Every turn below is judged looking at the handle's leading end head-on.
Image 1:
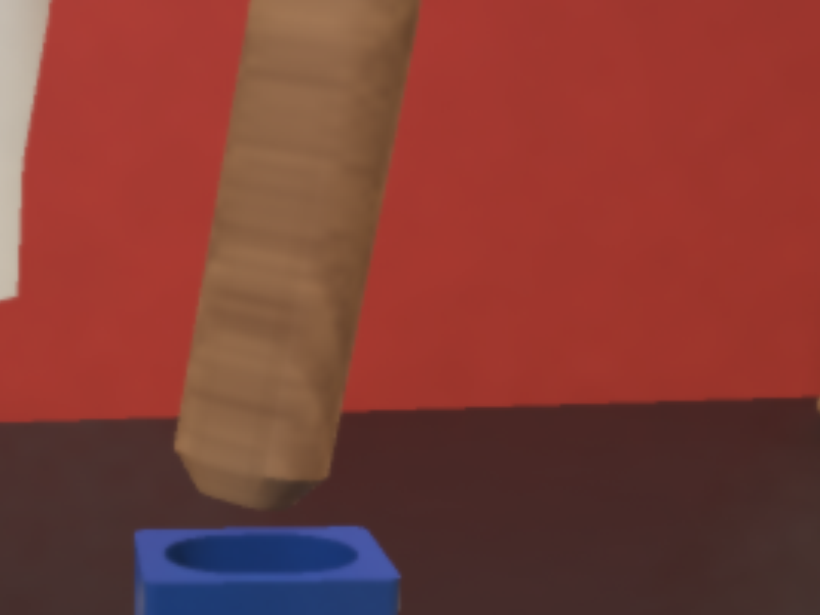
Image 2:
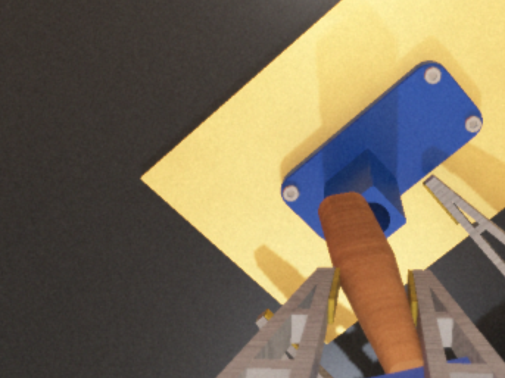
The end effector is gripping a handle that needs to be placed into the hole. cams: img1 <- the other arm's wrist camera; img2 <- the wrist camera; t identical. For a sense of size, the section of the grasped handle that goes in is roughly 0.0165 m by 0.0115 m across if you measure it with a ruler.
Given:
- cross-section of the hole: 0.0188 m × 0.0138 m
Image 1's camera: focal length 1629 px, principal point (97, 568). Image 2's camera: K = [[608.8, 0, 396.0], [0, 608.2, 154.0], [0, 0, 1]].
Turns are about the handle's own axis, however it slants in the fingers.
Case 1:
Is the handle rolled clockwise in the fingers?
Yes
